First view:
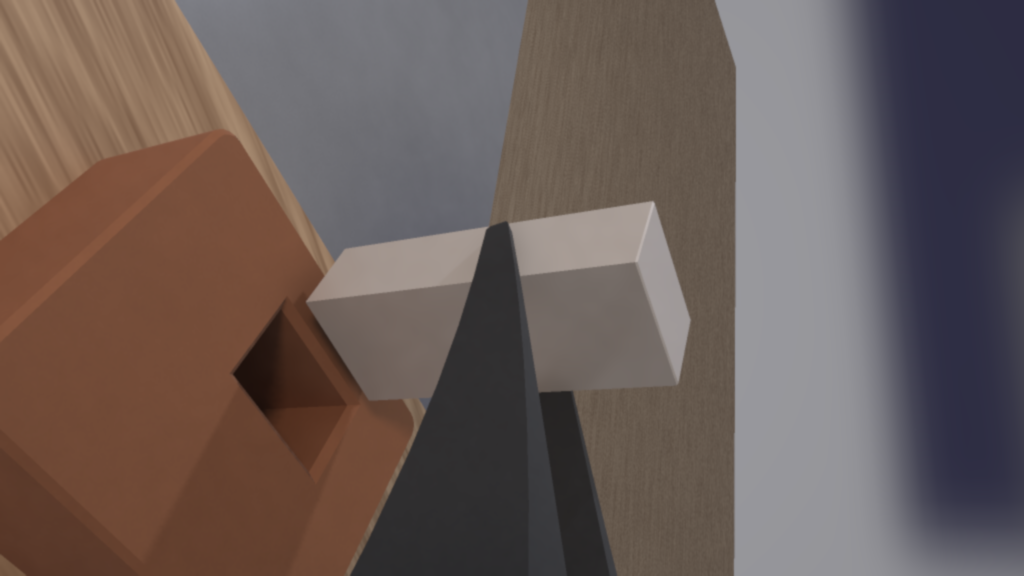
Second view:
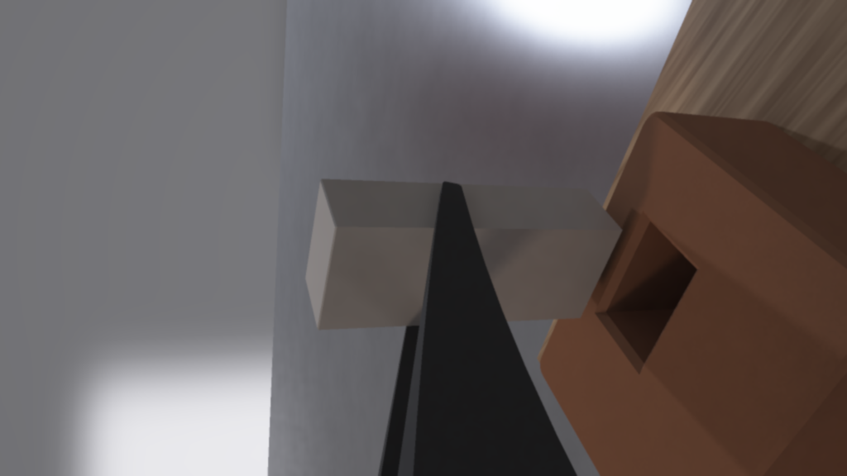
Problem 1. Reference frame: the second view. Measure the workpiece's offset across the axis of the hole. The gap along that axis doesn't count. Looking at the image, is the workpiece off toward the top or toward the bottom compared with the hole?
It's off toward the top of the image.

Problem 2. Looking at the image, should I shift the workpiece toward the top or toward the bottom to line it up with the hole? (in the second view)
Shift it toward the bottom of the image.

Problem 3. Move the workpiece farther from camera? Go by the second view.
No

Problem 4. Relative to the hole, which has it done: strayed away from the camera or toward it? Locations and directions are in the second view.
away

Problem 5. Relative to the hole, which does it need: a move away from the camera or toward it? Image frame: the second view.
toward
